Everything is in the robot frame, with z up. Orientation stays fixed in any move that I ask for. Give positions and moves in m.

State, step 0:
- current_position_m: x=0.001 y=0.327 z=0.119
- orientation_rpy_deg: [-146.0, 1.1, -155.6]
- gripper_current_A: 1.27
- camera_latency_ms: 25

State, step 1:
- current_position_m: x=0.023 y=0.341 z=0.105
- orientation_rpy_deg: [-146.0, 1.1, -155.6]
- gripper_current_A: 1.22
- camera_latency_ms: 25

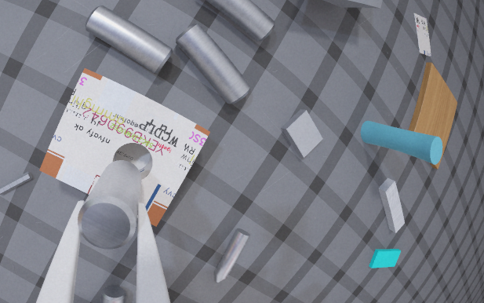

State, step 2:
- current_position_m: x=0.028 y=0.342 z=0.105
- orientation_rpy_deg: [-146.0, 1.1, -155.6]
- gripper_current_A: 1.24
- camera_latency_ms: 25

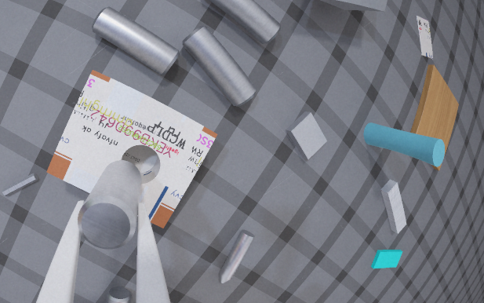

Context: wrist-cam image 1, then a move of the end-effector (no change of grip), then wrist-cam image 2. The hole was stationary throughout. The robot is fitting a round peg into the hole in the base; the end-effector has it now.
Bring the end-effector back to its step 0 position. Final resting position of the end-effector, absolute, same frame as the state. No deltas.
x=0.001 y=0.327 z=0.119
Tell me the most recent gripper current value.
1.24 A
